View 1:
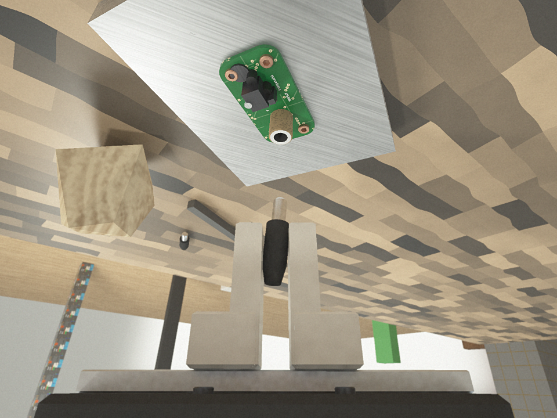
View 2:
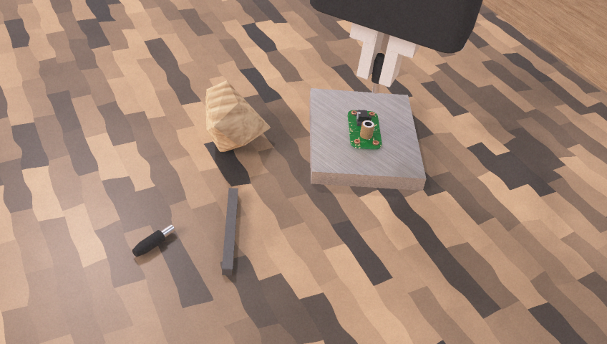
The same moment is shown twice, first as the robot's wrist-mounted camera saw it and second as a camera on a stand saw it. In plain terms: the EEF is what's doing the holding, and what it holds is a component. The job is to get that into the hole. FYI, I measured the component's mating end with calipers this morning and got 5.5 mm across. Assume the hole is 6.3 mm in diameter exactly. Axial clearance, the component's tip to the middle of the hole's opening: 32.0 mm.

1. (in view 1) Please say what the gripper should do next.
Tilt the component's rear end 3 deg to the right, pivoting on its leading end. Shift the component 0.9 mm to the left. Then guide it straight in.
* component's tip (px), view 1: (280, 199)
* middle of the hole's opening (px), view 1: (280, 137)
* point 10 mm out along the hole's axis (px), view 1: (279, 155)
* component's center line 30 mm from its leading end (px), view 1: (273, 273)
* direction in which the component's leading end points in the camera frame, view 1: [0.08, -0.87, 0.49]
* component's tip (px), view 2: (375, 92)
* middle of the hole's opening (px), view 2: (368, 124)
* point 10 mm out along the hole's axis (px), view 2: (370, 114)
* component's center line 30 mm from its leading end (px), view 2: (380, 59)
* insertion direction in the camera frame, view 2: [-0.09, 0.74, 0.66]
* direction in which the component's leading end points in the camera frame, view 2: [-0.04, 0.76, 0.65]
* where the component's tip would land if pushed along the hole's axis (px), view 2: (369, 124)
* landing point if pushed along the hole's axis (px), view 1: (282, 138)
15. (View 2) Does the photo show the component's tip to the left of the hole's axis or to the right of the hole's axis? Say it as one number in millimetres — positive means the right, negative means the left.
0.8
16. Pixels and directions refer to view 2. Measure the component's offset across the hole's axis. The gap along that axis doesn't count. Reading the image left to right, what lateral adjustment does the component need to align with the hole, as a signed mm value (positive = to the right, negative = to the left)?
-0.8 mm
